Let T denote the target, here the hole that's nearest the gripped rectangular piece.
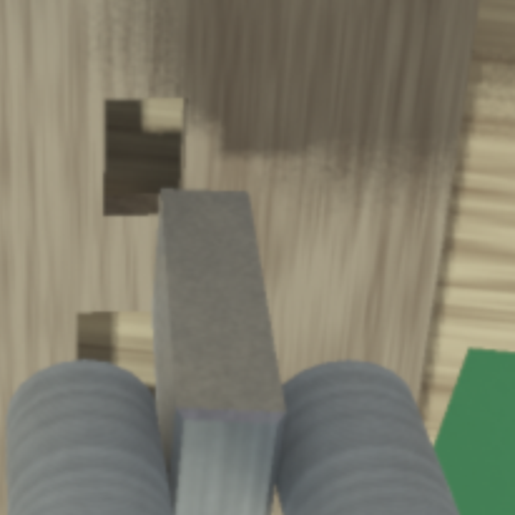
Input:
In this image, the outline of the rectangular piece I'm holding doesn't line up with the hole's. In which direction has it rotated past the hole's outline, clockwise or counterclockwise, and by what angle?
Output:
Clockwise, 2°.
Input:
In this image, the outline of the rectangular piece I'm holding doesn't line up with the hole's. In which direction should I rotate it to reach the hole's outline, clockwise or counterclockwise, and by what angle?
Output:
Counterclockwise, 2°.
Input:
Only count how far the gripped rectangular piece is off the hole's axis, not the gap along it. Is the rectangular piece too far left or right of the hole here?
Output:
right
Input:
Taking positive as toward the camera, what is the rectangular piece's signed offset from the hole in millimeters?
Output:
+2.2 mm
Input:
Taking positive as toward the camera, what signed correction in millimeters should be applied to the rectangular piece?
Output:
-2.2 mm
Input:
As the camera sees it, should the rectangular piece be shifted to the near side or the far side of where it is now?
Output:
the far side
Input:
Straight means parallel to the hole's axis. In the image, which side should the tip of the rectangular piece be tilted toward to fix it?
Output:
Left
